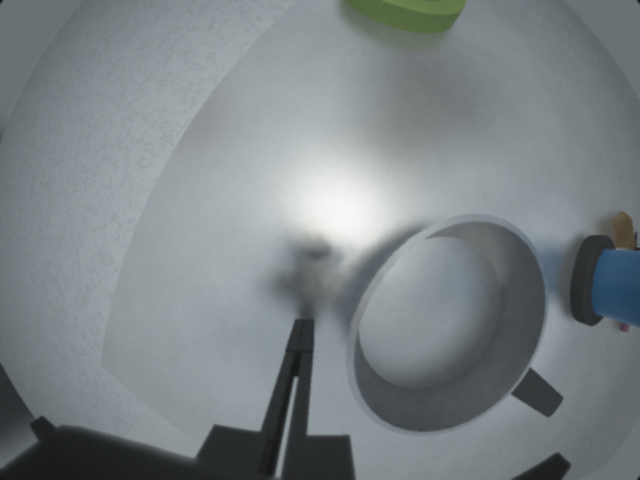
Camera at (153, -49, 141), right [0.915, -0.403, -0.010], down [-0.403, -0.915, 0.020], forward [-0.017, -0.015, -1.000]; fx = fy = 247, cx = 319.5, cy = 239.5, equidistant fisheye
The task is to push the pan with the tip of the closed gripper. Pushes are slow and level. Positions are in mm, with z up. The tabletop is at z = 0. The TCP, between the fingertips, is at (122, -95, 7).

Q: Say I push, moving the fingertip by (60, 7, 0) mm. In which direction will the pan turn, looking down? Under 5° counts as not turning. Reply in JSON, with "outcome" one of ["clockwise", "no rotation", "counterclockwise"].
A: {"outcome": "clockwise"}

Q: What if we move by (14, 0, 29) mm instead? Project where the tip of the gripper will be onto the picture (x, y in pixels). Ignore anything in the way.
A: (328, 342)
